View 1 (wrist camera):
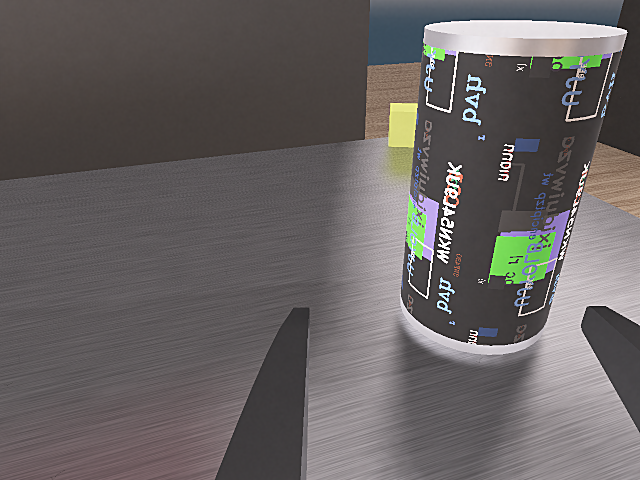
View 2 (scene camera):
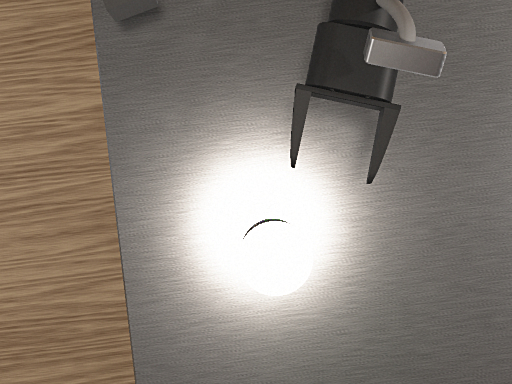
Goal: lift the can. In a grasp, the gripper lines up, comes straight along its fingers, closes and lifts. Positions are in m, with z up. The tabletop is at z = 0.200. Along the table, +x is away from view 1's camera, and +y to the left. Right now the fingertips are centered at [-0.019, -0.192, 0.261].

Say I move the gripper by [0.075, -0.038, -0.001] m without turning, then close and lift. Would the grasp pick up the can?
Yes.

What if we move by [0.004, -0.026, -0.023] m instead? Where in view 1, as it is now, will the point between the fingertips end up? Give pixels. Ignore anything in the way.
[523, 371]

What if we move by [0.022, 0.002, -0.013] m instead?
[417, 305]

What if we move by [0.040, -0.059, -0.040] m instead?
[567, 334]
